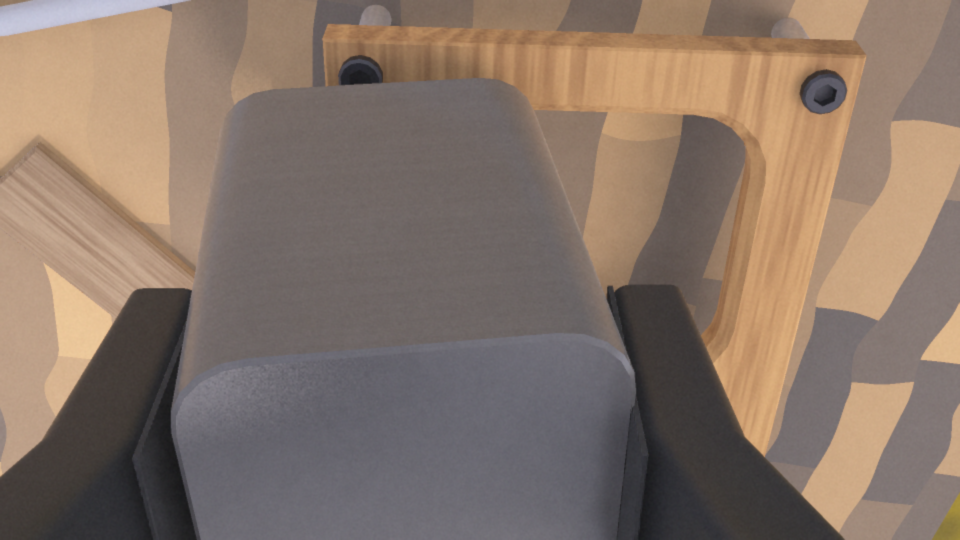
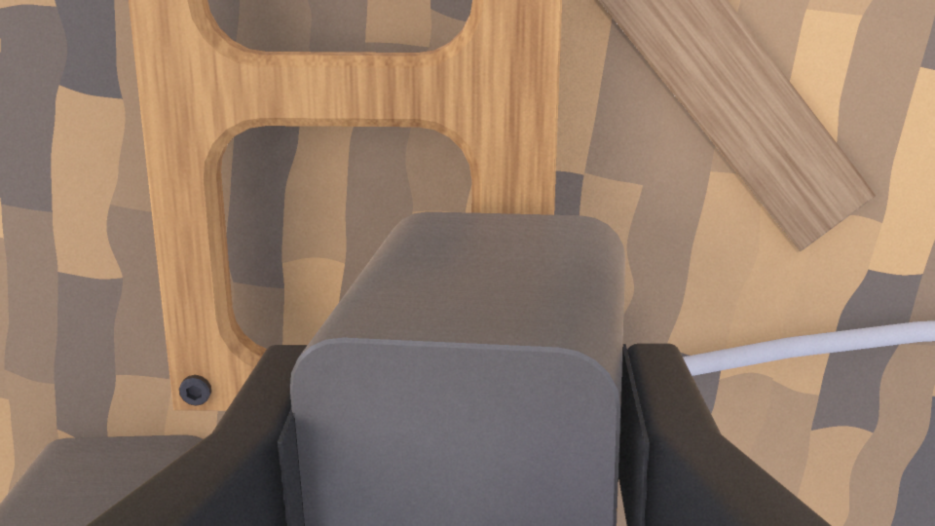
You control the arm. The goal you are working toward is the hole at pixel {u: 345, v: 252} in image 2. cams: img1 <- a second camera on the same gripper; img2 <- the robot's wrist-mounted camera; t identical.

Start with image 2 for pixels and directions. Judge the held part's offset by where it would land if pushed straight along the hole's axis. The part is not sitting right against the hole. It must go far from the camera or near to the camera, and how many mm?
Near to the camera, by 6.4 mm.
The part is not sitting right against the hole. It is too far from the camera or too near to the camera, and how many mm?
Too far from the camera, by 6.4 mm.
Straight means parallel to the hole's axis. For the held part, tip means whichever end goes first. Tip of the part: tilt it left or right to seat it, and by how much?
Left by 8°
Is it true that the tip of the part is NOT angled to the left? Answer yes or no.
yes
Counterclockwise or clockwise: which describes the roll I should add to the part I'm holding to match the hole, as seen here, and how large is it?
Clockwise, 2°.
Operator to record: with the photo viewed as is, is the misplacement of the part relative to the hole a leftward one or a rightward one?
Rightward
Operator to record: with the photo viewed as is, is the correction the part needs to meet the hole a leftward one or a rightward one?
Leftward
